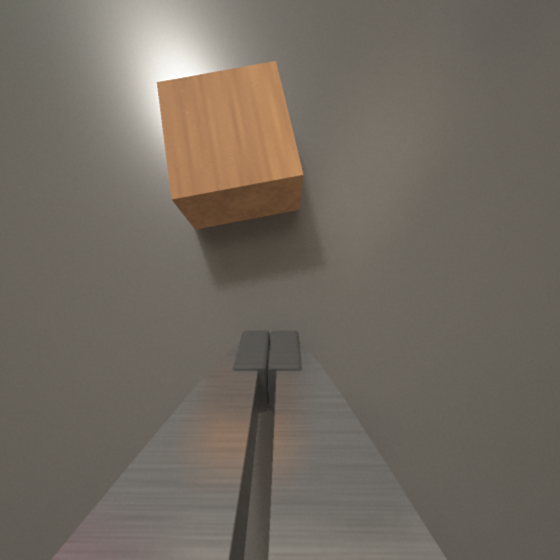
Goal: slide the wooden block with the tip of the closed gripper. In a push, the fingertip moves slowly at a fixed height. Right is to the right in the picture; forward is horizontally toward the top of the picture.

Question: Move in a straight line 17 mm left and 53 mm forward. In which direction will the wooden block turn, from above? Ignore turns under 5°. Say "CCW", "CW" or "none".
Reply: CW

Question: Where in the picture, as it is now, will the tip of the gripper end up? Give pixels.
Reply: (220, 189)

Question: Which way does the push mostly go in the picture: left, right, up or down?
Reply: up
